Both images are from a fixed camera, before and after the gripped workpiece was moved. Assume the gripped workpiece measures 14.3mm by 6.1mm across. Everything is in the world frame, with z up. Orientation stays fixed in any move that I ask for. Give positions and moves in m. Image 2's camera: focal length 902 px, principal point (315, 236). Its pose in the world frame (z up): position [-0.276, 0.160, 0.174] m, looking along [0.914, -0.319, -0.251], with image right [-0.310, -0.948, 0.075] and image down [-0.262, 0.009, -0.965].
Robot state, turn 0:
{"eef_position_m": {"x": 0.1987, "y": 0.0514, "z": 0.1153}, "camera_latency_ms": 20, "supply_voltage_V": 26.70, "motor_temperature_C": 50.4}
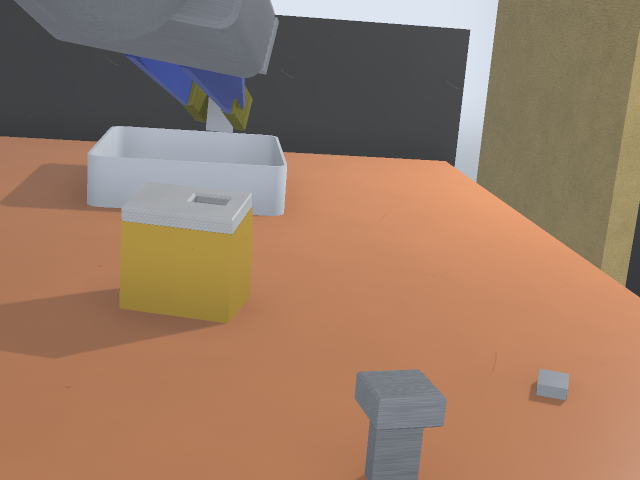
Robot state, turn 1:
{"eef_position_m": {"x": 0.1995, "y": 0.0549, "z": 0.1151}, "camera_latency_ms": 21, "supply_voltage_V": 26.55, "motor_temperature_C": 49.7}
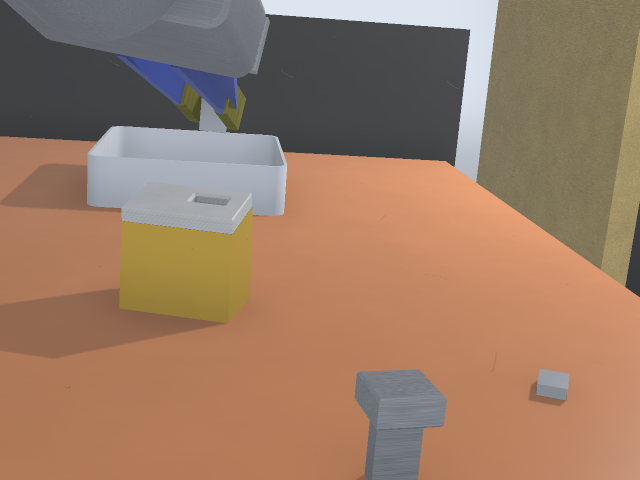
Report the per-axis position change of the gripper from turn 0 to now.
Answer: {"x": 0.0008, "y": 0.0035, "z": -0.0002}
